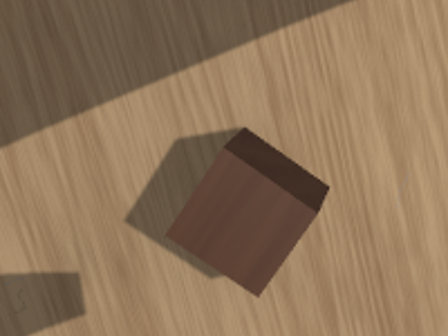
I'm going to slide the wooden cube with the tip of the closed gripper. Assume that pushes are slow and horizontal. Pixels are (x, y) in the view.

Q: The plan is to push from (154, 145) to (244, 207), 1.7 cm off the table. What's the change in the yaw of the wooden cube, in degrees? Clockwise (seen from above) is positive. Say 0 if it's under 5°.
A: 0
